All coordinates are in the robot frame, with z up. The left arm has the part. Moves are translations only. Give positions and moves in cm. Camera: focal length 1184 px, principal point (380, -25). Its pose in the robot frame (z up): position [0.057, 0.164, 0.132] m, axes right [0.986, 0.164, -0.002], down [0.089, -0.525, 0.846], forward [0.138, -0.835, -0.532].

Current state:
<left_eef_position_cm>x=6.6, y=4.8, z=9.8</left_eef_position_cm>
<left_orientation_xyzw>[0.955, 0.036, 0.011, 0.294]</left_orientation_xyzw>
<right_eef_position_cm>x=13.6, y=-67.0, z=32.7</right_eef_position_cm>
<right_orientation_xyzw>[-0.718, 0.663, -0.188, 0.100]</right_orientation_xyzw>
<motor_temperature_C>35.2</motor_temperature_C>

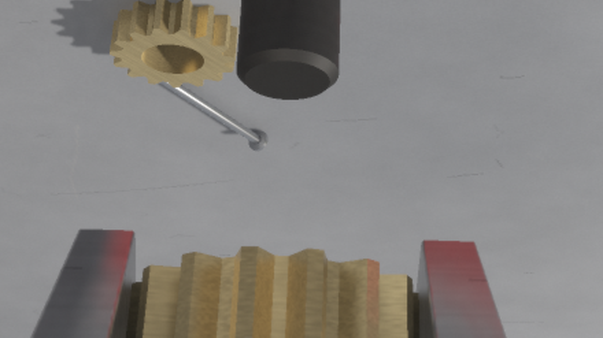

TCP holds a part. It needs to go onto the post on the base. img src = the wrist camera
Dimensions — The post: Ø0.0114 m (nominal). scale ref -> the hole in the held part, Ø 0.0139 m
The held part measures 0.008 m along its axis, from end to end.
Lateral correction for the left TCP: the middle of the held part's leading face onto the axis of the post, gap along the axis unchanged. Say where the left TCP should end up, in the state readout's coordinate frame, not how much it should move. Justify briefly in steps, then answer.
Now at x=6.6, y=4.8, z=9.8
Move by x=0.0, y=-0.4, z=0.0
x: 6.6 + 0.0 = 6.6
y: 4.8 - 0.4 = 4.4
z: 9.8 + 0.0 = 9.8
Final answer: x=6.6, y=4.4, z=9.8

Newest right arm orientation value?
[-0.718, 0.663, -0.188, 0.100]
